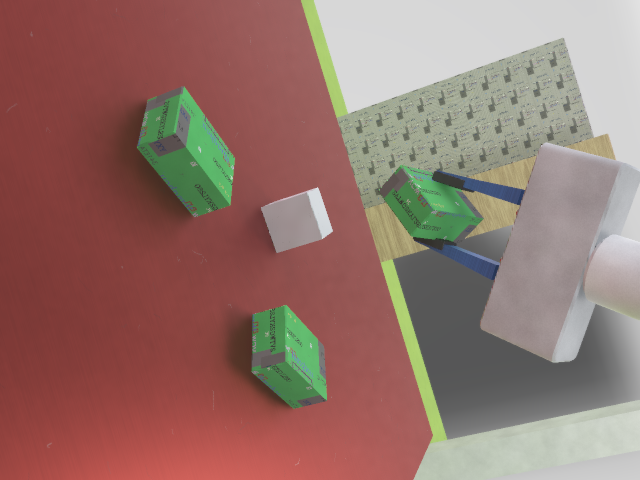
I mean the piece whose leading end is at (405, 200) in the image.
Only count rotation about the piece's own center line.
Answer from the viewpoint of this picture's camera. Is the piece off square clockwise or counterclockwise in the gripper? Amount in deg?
29.0° clockwise
